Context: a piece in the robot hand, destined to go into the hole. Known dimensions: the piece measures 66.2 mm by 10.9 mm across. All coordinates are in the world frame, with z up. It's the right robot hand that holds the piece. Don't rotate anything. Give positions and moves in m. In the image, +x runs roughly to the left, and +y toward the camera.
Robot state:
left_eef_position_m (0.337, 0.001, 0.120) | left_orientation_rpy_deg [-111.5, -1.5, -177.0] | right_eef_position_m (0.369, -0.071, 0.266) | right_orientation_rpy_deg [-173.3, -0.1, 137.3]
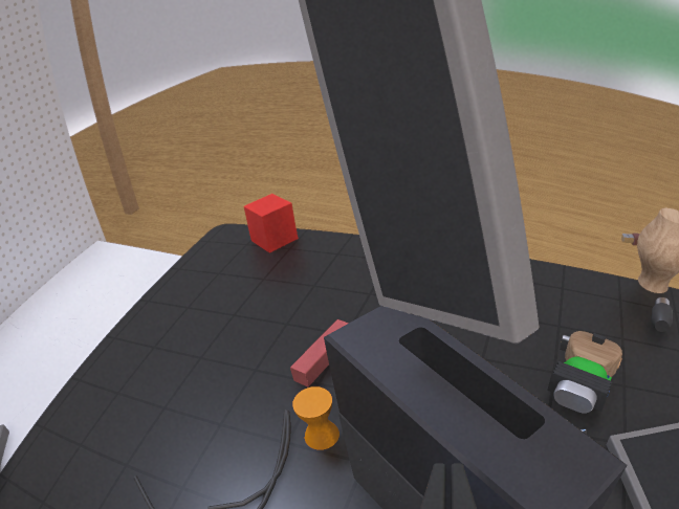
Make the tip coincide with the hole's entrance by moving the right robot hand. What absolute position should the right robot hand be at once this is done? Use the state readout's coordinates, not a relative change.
(0.362, -0.078, 0.231)
